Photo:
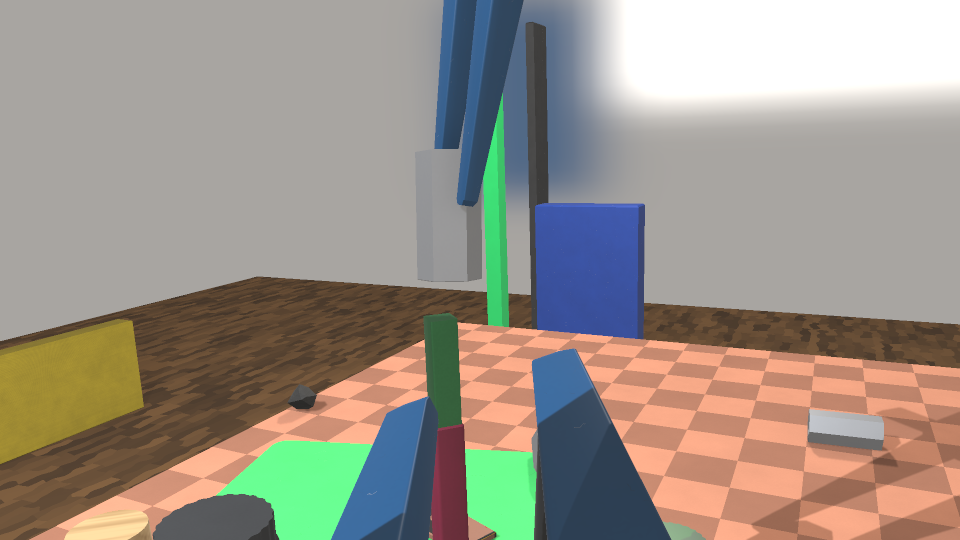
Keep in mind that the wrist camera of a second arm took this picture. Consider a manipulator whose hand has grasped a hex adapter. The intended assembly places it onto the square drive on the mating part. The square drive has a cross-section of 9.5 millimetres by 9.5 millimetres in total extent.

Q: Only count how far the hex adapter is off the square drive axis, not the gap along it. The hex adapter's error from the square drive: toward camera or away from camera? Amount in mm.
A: Away from camera, 9.3 mm.
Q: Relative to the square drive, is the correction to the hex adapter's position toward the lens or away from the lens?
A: Toward the lens
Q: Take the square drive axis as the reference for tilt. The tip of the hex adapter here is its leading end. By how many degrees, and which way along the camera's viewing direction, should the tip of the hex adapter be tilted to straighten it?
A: 5.5° away from the camera
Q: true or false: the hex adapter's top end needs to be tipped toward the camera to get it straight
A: true
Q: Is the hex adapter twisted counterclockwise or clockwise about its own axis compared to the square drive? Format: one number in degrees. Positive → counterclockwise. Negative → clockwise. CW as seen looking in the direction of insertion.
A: 13.1
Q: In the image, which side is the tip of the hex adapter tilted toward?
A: Left
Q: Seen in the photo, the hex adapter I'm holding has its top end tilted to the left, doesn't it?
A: No
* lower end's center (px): (449, 279)
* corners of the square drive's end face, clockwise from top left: (422, 316), (449, 312), (458, 318), (430, 322)
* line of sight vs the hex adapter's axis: 84.7°
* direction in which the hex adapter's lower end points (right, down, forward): [0.01, 1.00, 0.10]
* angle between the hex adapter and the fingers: 9.1°
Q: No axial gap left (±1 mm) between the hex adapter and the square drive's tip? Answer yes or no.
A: no
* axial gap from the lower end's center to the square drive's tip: 11.2 mm
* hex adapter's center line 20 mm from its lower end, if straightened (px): (447, 222)
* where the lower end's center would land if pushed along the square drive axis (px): (451, 310)
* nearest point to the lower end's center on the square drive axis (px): (438, 285)
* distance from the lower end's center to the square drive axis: 10.1 mm
